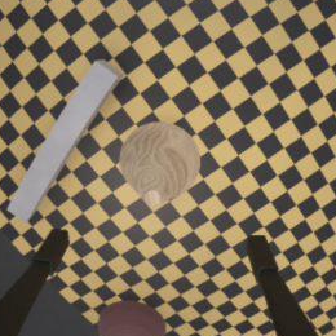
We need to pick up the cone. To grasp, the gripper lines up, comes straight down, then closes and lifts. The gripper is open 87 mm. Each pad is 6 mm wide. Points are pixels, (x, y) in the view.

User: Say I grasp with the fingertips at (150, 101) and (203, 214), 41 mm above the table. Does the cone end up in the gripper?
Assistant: No
